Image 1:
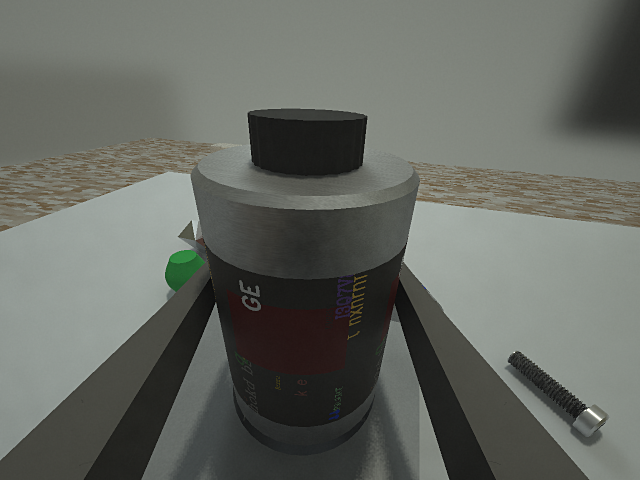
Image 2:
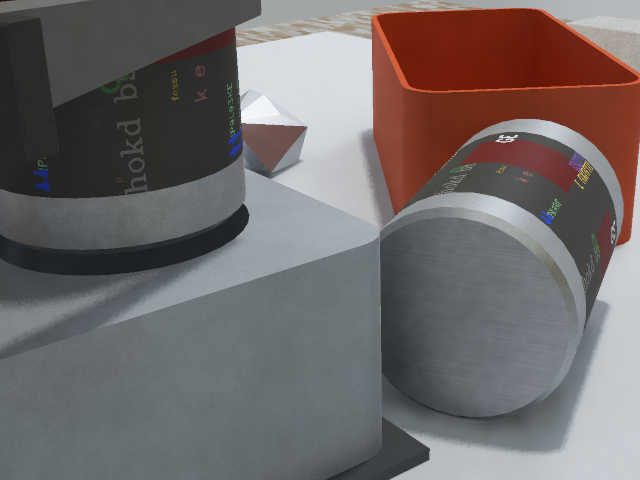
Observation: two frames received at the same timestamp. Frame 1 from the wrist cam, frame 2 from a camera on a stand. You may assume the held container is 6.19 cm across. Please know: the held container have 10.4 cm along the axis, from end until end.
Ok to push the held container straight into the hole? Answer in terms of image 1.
Yes. It's lined up and straight, so slide it straight in.
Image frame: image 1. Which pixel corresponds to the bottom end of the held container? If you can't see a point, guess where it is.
(306, 369)
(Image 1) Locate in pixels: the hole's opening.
(305, 374)
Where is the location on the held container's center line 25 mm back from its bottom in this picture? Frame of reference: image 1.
(306, 329)
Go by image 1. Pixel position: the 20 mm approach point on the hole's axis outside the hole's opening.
(305, 344)
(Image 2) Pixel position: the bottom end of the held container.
(121, 208)
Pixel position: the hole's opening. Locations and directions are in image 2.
(122, 223)
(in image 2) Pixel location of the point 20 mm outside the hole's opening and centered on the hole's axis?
(113, 145)
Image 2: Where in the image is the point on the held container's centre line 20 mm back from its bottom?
(111, 130)
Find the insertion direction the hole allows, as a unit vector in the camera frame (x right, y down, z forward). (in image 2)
[0.03, 0.93, 0.38]
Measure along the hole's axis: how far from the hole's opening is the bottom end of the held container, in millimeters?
4 mm
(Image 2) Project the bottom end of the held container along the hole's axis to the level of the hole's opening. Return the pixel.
(123, 223)
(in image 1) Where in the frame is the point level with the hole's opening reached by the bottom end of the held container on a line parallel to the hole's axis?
(306, 374)
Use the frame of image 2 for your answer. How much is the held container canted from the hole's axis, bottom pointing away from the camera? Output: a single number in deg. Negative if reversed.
0
